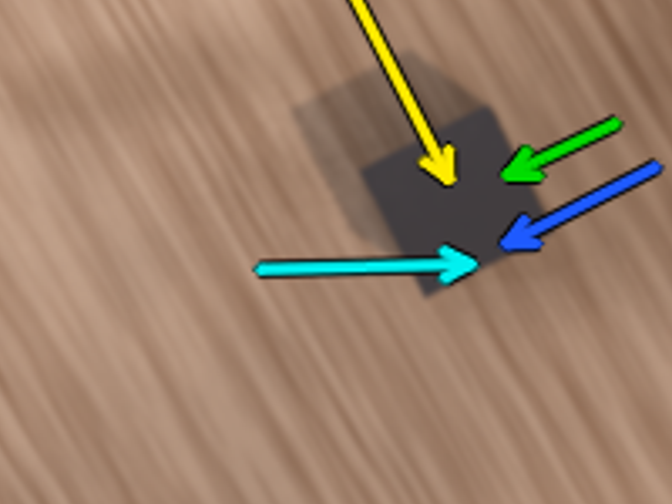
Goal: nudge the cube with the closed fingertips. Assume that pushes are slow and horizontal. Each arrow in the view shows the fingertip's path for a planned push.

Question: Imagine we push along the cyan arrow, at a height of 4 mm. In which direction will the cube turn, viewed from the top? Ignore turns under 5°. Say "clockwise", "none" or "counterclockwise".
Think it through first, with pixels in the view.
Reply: The push goes from (260, 269) to (471, 264).
In the view, it goes mostly right.
The center of mass is at (460, 199).
The push's line passes below the center of mass.
Pushing right, below the center of mass, turns it counterclockwise.
Answer: counterclockwise
